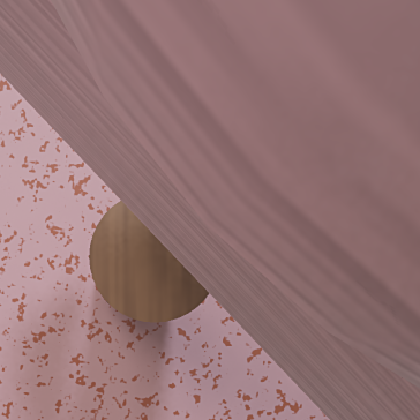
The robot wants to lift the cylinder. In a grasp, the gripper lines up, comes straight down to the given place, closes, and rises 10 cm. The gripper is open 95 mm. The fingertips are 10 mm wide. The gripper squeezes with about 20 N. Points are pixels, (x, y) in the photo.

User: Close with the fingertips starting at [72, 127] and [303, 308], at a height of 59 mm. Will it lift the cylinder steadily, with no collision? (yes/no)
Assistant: no
